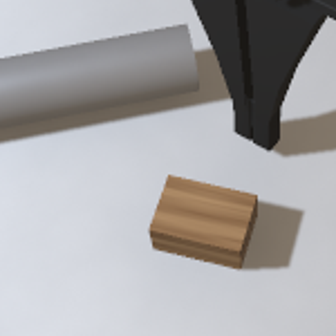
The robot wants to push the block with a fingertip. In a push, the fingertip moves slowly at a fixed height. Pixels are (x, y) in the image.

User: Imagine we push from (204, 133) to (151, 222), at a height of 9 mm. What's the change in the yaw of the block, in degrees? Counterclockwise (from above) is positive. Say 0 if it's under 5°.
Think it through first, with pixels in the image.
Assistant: In the image, it goes mostly down.
The center of mass is at (204, 222).
The push's line passes left of the center of mass.
Pushing down, left of the center of mass, turns it counterclockwise.
Answer: 51
